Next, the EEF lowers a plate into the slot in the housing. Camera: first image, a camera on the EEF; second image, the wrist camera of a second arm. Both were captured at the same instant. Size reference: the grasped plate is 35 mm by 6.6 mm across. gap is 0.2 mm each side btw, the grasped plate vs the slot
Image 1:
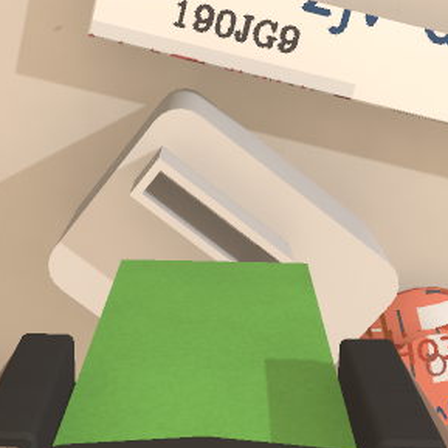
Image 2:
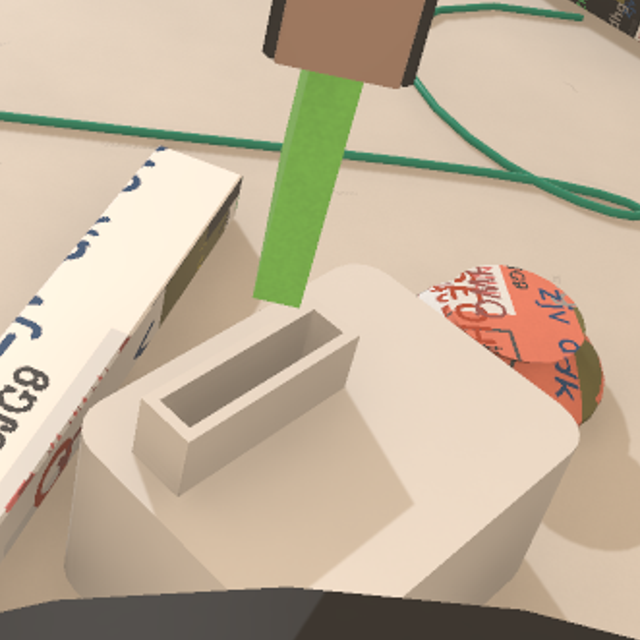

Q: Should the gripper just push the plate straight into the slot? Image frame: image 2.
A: Not yet. Roll the plate 38 degrees clockwise, as seen from its rear end. Then slide it straight in.
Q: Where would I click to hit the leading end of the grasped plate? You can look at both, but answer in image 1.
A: [213, 277]
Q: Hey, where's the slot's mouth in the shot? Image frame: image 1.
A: [212, 228]
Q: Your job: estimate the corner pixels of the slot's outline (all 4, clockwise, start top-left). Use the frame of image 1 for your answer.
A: [160, 170], [282, 263], [263, 285], [141, 193]
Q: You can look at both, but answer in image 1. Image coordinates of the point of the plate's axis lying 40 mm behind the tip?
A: [208, 386]
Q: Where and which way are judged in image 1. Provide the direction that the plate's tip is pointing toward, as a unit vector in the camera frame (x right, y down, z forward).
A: [0.06, -0.25, 0.97]
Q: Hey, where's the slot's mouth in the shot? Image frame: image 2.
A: [255, 364]
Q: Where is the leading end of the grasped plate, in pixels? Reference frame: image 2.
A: [289, 223]
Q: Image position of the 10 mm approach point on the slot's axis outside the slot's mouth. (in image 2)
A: [266, 320]
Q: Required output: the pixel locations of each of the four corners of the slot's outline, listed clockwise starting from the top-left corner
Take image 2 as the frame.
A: [159, 399], [314, 309], [343, 332], [189, 428]
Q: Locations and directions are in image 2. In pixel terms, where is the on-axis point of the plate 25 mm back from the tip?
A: [325, 85]
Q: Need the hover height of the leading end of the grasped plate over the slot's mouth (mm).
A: 29.7 mm
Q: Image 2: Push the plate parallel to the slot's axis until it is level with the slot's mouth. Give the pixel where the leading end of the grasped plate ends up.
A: [255, 364]
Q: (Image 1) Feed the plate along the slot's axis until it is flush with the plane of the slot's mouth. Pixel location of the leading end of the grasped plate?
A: [212, 228]
